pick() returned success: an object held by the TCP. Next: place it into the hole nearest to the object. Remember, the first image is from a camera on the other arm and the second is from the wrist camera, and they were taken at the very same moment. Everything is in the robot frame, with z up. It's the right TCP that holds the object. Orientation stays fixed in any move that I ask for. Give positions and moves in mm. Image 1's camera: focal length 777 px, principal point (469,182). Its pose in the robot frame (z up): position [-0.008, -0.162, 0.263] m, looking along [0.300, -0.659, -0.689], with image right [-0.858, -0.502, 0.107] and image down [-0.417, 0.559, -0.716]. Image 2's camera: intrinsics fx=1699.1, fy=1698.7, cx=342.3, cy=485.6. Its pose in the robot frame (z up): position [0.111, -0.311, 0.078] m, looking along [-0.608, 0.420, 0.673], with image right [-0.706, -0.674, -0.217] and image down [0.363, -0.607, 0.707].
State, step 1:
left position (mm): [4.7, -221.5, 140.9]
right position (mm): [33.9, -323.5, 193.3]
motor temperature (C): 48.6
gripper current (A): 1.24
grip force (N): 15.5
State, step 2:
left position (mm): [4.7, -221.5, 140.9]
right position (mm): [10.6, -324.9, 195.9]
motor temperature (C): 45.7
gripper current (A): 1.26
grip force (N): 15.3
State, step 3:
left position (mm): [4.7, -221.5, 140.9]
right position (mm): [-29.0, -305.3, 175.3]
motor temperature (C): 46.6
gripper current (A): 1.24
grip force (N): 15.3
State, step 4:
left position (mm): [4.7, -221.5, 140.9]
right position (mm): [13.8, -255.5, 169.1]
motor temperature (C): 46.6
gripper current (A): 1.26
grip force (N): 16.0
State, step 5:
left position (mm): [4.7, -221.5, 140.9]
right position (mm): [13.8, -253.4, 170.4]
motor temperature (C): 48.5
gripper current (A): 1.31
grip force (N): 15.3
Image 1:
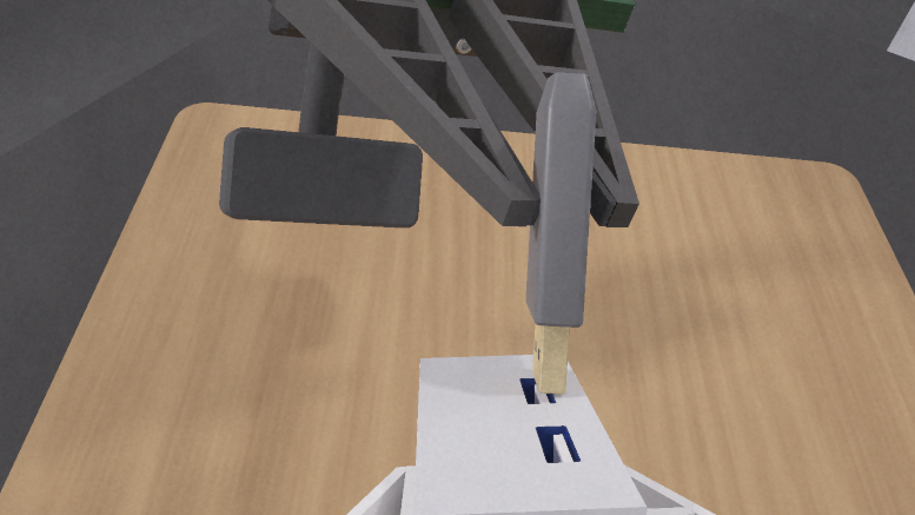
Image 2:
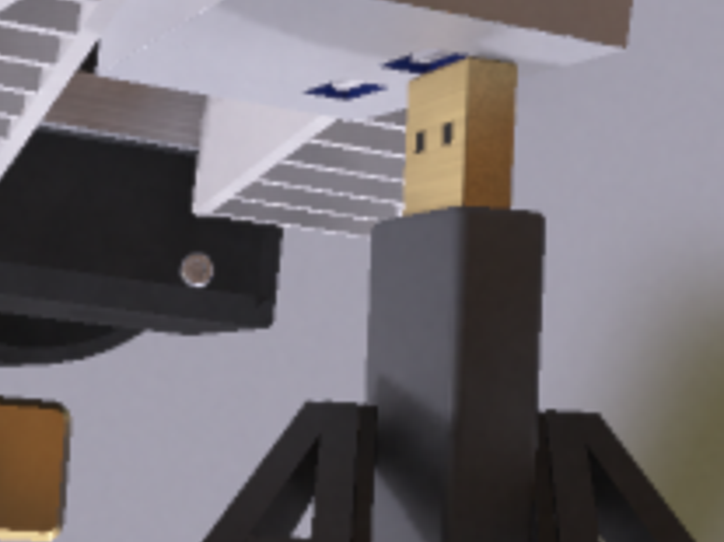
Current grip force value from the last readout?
15.3 N
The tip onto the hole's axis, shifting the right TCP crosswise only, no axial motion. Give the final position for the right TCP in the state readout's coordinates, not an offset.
[15.0, -250.9, 171.4]
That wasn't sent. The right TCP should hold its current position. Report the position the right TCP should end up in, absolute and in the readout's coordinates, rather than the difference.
[13.8, -253.4, 170.4]
